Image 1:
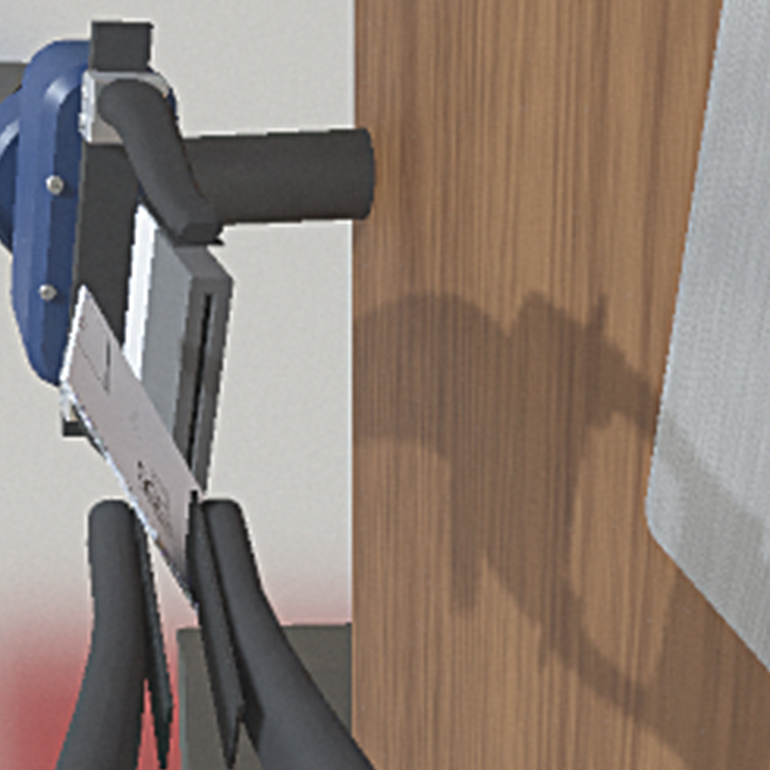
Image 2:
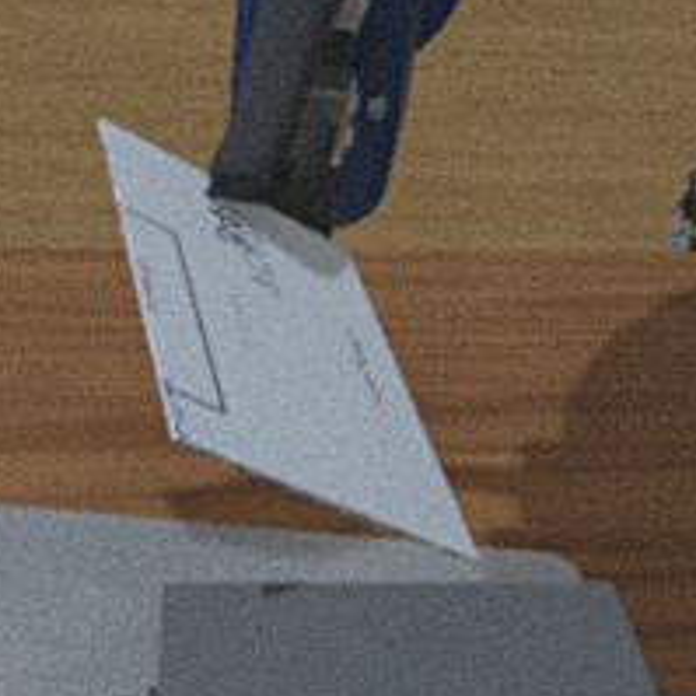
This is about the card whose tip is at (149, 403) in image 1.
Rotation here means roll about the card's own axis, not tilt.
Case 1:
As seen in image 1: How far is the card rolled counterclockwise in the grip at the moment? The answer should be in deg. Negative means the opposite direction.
30
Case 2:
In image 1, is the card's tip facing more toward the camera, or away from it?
Away
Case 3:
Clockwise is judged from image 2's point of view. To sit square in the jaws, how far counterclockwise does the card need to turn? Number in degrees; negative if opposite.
30
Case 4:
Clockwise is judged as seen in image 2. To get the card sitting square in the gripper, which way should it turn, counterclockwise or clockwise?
Counterclockwise
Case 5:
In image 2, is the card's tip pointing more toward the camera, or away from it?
Toward
